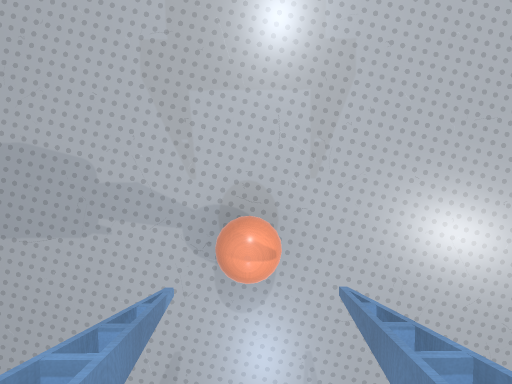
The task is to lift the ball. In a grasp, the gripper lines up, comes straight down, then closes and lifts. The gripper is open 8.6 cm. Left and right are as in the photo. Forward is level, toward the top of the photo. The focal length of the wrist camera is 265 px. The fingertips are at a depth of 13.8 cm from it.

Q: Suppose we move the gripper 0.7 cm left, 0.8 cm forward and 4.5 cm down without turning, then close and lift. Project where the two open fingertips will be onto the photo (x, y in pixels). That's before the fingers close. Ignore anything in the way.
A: (184, 252) and (308, 251)

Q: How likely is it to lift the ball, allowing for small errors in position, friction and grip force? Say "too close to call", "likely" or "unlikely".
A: too close to call
